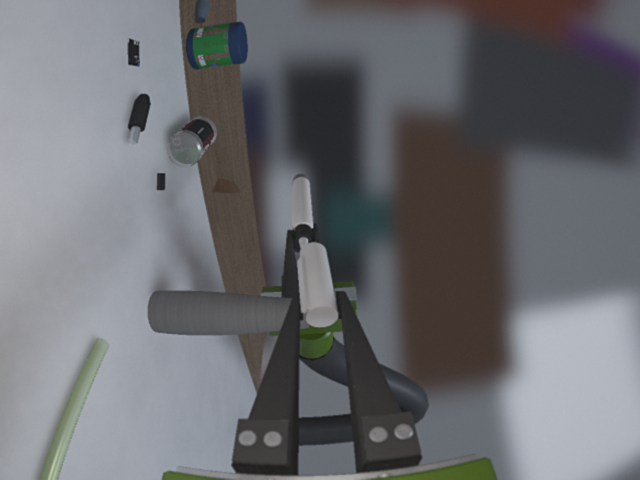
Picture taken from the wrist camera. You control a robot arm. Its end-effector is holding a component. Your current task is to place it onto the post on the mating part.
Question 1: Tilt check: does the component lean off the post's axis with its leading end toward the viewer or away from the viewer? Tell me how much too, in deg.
0.4° away
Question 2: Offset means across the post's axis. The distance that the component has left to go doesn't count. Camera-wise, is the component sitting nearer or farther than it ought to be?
nearer
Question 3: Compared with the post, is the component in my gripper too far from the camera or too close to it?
It's too close to the camera.
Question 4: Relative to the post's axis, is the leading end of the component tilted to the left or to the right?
left
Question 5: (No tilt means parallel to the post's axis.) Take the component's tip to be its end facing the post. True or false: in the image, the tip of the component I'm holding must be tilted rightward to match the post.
True
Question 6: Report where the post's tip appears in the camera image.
[303, 248]
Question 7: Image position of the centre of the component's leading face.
[312, 252]
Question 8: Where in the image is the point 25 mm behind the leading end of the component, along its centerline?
[316, 278]
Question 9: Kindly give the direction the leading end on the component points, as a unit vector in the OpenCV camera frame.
[-0.10, -0.59, 0.80]
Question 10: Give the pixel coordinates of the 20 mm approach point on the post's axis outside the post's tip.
[304, 266]
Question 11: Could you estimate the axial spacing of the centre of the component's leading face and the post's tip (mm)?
23.7
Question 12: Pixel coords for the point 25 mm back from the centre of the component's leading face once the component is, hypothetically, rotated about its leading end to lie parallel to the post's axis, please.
[315, 279]
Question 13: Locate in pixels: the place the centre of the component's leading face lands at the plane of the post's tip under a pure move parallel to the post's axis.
[311, 231]
